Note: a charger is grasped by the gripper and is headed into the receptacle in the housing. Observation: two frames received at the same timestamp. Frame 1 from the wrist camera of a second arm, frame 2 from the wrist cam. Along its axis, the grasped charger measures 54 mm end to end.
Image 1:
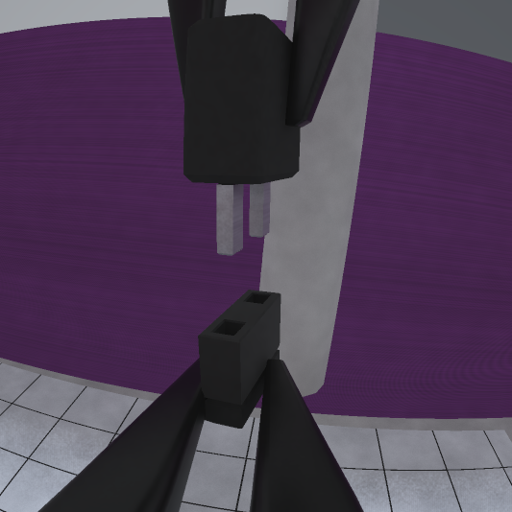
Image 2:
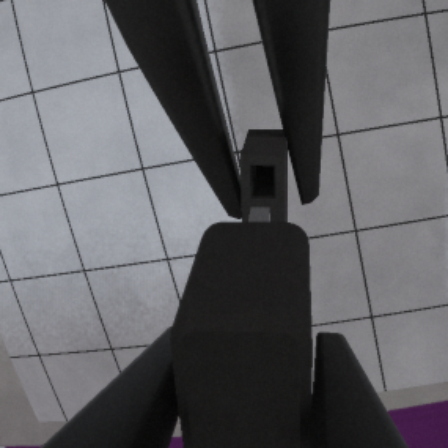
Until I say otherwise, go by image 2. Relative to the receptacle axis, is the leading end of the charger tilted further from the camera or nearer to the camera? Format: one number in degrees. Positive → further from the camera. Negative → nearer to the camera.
0

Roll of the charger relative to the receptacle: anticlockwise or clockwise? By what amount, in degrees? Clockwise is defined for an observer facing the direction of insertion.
0°

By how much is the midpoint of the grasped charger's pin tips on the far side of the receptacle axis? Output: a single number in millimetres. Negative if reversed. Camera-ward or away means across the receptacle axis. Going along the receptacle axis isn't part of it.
2.5

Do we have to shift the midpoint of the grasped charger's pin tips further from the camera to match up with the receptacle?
No
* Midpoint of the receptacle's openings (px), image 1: [244, 311]
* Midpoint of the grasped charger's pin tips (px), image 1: [246, 243]
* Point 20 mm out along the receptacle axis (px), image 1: [244, 237]
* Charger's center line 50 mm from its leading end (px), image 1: [250, 49]
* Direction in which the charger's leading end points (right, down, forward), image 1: [-0.03, 0.97, 0.25]
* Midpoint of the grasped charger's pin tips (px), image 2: [261, 267]
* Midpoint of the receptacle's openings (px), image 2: [263, 225]
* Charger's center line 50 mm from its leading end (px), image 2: [246, 408]
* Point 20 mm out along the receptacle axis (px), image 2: [258, 260]
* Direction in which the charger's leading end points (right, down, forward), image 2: [-0.07, -0.31, 0.95]
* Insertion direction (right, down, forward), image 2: [-0.07, -0.31, 0.95]
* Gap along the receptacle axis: 18.0 mm
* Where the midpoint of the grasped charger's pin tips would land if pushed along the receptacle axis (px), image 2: [265, 234]
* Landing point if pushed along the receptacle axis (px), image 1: [246, 307]
